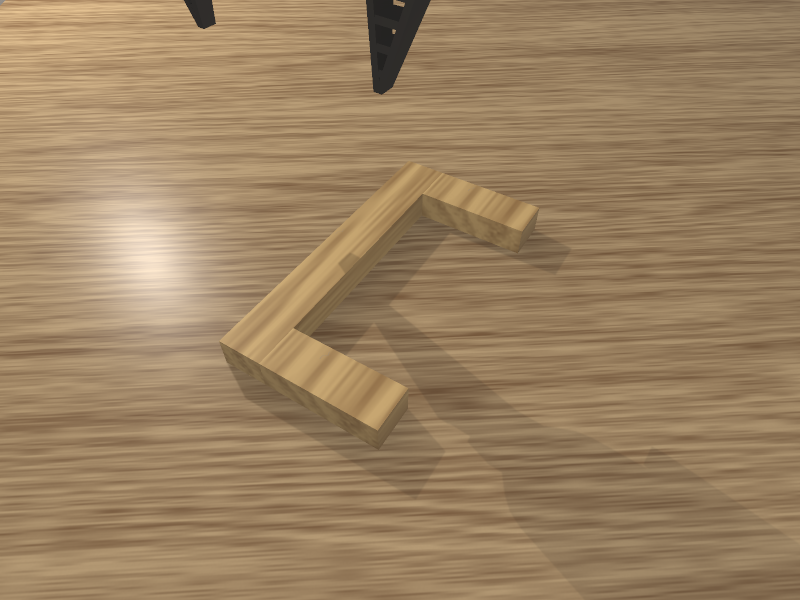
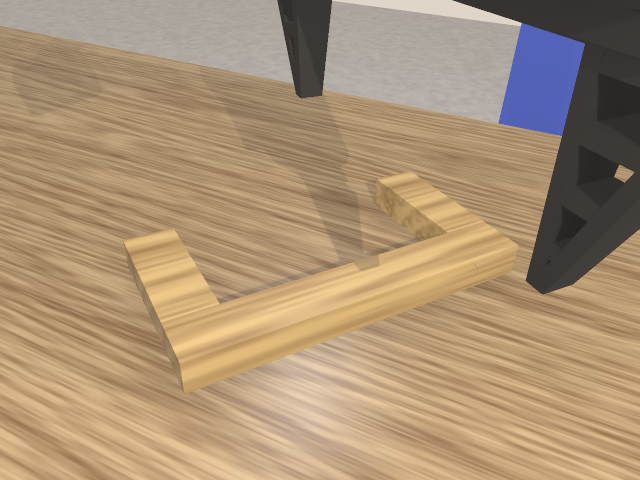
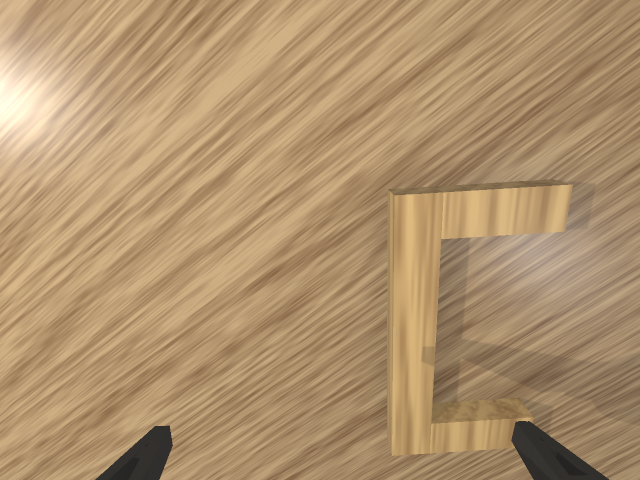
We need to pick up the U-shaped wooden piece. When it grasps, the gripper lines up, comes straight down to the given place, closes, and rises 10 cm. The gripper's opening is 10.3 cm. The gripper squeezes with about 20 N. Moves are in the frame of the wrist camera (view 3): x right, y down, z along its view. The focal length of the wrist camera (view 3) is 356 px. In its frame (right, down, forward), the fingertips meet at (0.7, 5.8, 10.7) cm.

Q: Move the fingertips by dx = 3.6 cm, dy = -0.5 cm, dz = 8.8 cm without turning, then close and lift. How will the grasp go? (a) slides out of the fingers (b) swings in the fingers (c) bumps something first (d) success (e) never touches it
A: d

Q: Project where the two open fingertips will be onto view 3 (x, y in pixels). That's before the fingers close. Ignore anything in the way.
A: (305, 338) and (492, 336)

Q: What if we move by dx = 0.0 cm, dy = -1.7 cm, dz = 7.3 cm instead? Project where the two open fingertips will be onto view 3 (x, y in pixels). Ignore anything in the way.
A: (231, 322) and (435, 321)

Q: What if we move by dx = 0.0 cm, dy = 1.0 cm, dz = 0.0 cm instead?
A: (171, 468) and (513, 463)

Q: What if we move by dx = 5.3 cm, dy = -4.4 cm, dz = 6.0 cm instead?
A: (339, 269) and (557, 268)

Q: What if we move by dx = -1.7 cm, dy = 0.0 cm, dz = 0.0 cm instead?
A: (114, 435) and (457, 431)

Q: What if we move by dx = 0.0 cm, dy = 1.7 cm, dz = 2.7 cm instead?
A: (201, 441) and (474, 437)

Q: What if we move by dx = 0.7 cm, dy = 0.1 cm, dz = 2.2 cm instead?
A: (216, 406) and (500, 402)
